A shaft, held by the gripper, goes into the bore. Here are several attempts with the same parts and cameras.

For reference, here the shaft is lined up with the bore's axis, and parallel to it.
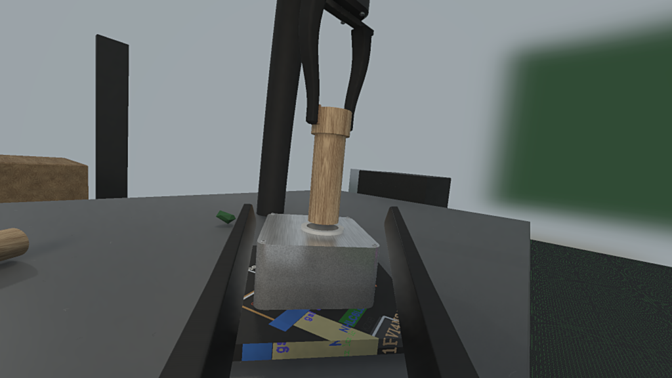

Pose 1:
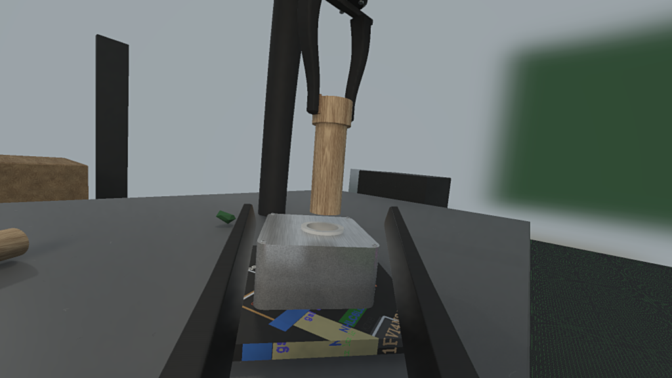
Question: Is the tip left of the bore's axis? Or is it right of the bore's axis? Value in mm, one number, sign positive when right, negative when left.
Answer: 1.3

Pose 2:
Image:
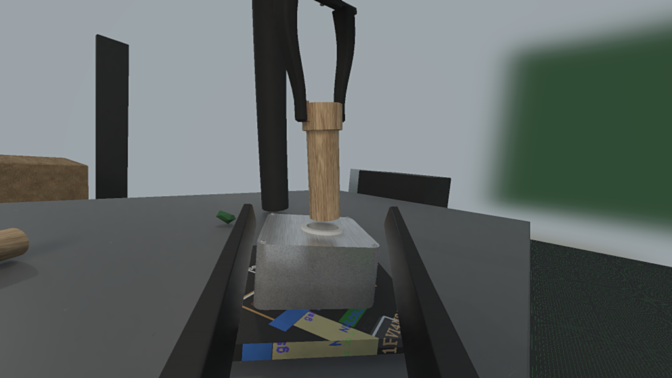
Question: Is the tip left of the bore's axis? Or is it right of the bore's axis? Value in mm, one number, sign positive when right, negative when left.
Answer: 1.6

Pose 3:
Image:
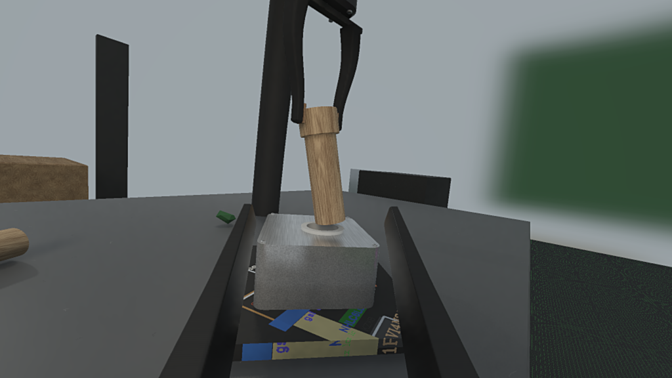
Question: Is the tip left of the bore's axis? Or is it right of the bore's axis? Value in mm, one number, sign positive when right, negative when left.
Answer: 7.3

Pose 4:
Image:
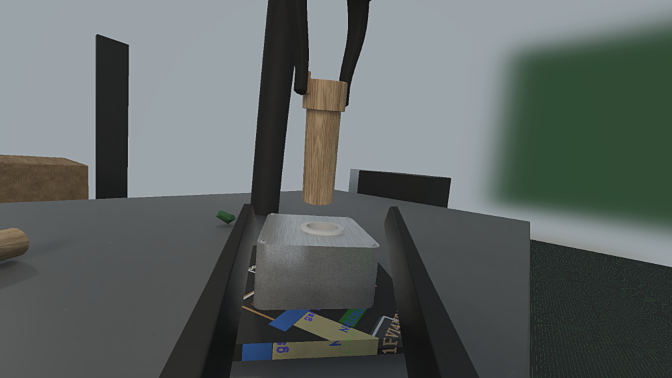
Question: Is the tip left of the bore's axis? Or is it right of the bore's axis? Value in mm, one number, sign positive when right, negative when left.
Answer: -7.3

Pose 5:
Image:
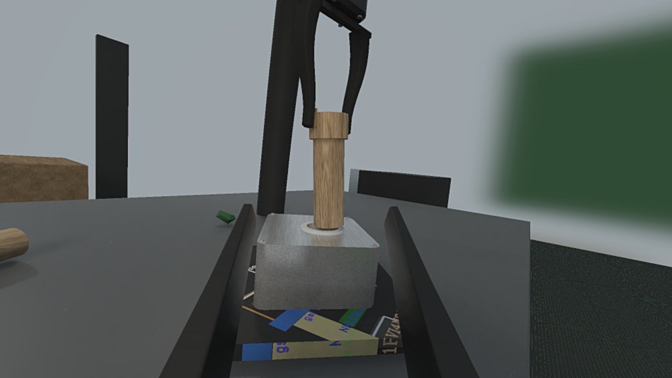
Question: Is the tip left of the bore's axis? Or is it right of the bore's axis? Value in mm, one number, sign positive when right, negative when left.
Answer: 6.1

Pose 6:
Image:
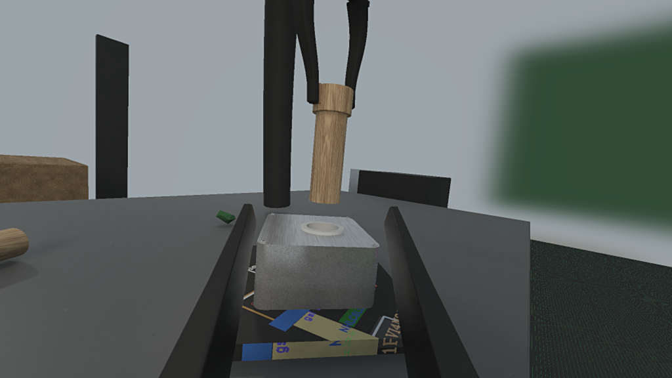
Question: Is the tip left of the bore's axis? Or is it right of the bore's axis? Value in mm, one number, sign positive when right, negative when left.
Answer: -0.3

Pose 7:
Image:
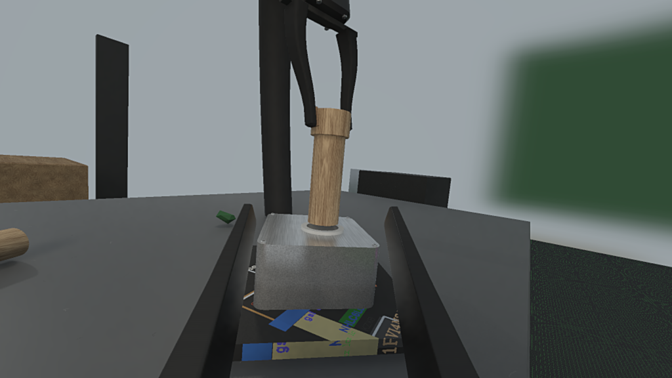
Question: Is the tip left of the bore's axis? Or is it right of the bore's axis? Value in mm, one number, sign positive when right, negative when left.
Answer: -0.1
